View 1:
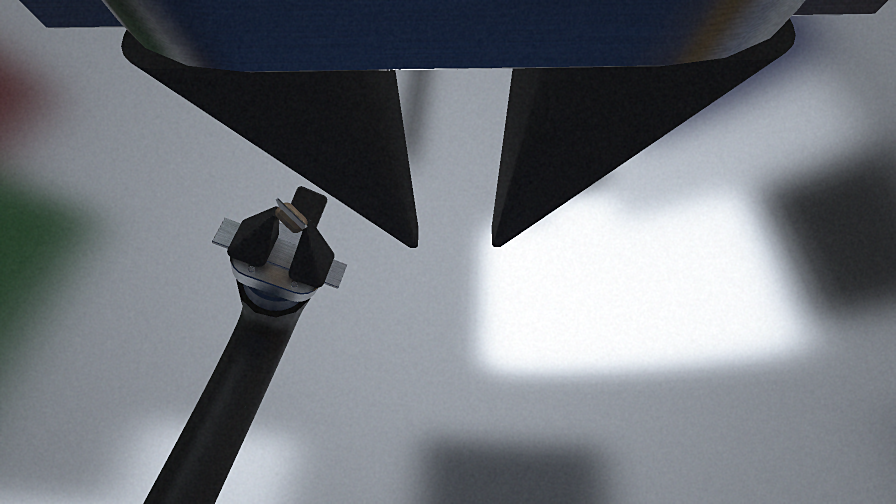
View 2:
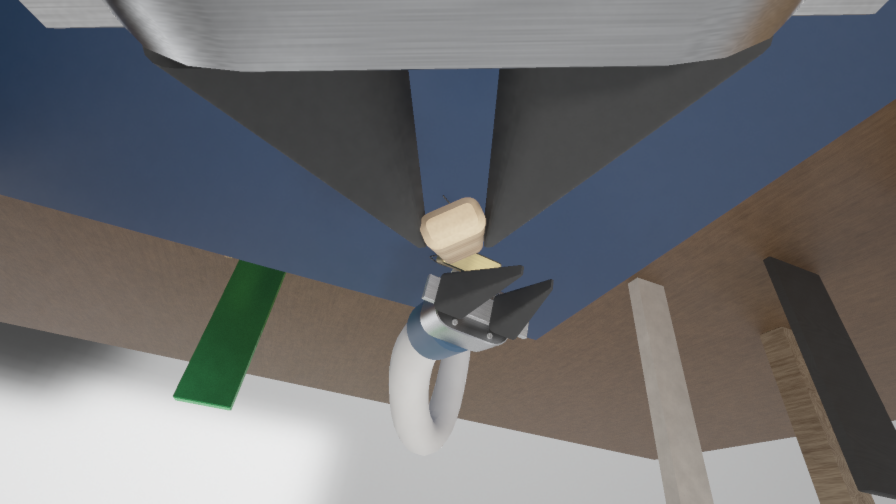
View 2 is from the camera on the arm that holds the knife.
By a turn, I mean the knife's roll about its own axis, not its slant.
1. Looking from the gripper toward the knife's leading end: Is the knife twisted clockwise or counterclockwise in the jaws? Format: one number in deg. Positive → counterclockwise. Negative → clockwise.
23
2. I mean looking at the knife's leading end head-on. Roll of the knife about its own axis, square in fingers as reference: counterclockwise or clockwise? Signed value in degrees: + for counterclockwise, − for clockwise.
-23
